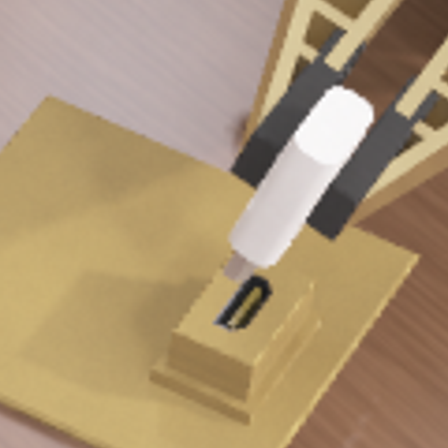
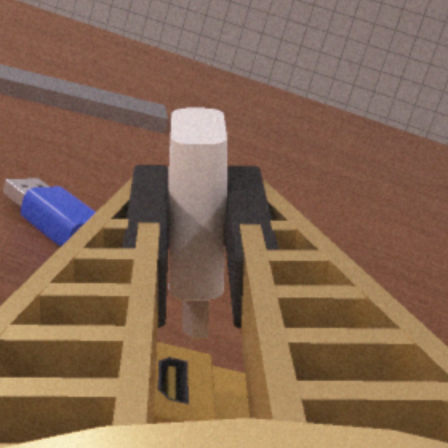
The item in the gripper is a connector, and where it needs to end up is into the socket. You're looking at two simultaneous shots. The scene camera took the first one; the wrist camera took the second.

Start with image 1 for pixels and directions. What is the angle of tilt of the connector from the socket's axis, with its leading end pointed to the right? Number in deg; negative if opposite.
-15
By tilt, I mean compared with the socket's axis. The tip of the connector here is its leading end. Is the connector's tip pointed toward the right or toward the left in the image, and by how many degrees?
Toward the left, 15°
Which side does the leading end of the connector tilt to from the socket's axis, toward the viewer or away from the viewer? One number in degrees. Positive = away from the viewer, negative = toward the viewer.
1
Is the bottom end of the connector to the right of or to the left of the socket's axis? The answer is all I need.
Left
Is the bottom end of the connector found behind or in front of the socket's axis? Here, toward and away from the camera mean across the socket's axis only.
In front
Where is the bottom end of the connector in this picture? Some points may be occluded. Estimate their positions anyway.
[248, 258]
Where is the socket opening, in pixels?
[245, 303]
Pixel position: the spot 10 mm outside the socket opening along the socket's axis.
[253, 265]
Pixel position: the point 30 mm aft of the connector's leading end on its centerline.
[317, 152]
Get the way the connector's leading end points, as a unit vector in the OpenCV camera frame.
[-0.26, 0.54, 0.80]
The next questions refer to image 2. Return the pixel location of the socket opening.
[173, 378]
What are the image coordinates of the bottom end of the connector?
[194, 318]
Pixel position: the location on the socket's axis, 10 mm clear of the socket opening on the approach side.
[187, 332]
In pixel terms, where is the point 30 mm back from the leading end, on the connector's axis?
[197, 165]
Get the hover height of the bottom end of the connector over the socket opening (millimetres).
12.4 mm
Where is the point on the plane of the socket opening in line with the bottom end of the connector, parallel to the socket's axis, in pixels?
[176, 375]
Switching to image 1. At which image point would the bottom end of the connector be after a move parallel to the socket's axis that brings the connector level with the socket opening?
[239, 306]
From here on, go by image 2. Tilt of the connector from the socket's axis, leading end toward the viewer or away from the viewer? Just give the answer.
Away
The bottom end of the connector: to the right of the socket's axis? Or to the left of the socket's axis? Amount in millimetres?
Right, 0.5 mm
